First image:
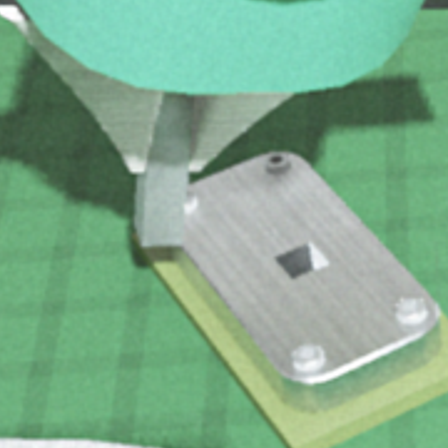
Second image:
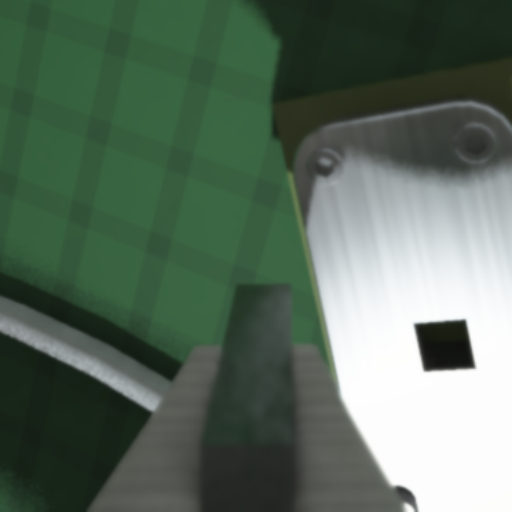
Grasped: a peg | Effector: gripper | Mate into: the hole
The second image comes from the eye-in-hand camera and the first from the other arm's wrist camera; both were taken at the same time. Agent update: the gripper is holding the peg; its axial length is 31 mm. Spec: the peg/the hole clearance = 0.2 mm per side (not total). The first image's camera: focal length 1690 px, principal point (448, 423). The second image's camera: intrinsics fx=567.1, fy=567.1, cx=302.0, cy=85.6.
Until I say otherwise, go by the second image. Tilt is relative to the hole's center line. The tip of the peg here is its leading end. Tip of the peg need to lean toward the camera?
Yes
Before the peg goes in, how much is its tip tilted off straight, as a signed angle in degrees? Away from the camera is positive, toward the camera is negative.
+7°
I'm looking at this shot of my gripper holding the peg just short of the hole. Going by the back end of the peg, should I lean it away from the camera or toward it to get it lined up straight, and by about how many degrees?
Away from the camera, 7°
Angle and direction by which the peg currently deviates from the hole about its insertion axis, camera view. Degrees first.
12° clockwise
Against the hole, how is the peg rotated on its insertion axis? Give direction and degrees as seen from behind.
Clockwise 12°
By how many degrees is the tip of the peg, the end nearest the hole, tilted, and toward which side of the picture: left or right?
14° to the left
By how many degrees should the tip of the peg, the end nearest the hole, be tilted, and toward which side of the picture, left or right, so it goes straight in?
14° to the right
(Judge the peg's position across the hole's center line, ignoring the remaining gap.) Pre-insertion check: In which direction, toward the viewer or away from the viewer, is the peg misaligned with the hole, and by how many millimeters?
Toward the viewer, 0.8 mm
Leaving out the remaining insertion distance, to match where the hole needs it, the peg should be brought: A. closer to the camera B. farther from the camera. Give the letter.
B
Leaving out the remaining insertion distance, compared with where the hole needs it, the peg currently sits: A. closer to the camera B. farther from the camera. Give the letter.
A
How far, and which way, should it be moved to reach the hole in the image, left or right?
24.5 mm right
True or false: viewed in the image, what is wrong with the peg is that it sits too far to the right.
False
